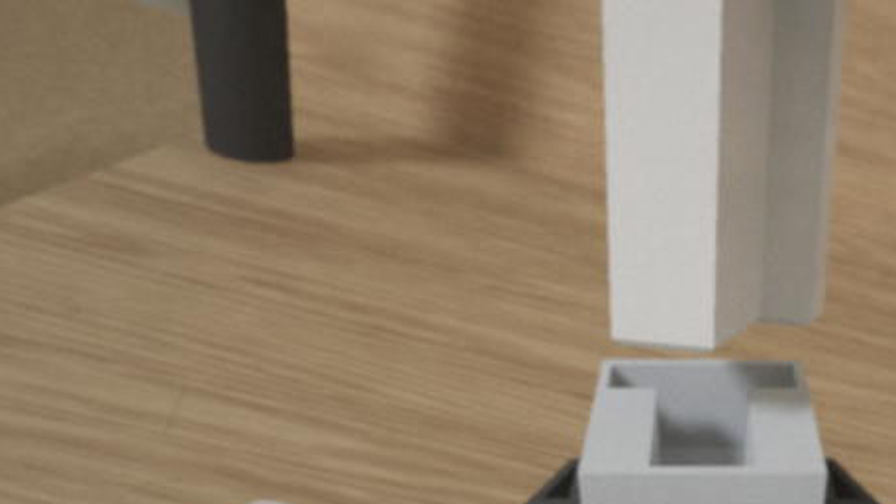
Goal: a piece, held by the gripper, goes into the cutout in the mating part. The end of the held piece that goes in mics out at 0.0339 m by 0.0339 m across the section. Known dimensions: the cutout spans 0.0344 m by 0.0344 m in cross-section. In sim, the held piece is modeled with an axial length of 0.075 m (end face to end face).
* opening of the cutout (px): (702,410)
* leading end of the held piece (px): (700,329)
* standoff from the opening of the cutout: 13 mm
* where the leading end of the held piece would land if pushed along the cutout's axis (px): (700,399)

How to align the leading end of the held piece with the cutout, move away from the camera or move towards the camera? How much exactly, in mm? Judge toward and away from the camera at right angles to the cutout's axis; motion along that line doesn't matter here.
towards, 4 mm

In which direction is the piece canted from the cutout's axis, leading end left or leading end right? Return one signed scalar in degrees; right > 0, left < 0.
-1.0

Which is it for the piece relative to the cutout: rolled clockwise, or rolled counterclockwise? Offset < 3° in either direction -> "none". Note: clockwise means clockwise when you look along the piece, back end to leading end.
clockwise

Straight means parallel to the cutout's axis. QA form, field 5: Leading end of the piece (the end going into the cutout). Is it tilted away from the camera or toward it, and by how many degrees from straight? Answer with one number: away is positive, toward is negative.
-12.7°
